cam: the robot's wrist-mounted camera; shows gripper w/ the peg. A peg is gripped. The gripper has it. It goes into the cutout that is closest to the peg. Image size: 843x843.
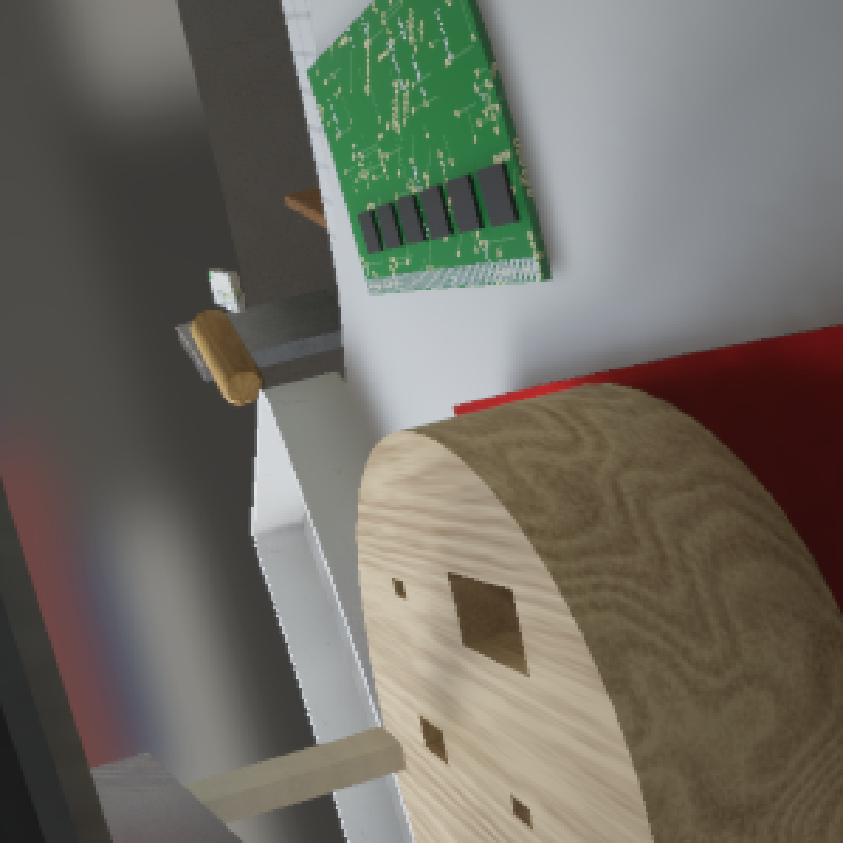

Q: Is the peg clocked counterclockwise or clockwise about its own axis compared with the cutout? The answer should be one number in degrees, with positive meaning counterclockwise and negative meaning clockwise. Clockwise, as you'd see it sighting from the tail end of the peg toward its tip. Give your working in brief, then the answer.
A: Across its tip, its midline runs from x=391, y=733 to x=397, y=759
Matched to the cutout, that would run from x=391, y=733 to x=397, y=759
So it's rolled about 0°
=> 0
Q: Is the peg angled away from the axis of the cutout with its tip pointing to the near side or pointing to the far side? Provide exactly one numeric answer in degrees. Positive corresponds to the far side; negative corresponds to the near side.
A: 0
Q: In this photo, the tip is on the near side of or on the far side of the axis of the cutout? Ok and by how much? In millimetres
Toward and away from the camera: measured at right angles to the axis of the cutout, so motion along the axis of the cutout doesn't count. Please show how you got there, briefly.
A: Tip at x=394, y=746, cutout at x=433, y=739
Gap along the axis ≈ 6.3 mm
Pushed straight in, it lands at x=432, y=734
Its miss has a component of 0.3 px to the near side
Scale that way ≈ 1.55 px/mm
Offset = 0.3 / 1.55 = 0.2 mm
=> near side, 0.2 mm
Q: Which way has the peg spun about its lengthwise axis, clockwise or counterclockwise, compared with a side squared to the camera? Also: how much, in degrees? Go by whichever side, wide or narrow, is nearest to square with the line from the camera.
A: clockwise, 19°
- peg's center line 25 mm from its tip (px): x=238, y=793
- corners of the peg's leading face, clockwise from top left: x=382, y=725, x=401, y=742, x=407, y=768, x=387, y=750
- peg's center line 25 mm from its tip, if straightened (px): x=238, y=793
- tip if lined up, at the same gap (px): x=395, y=751
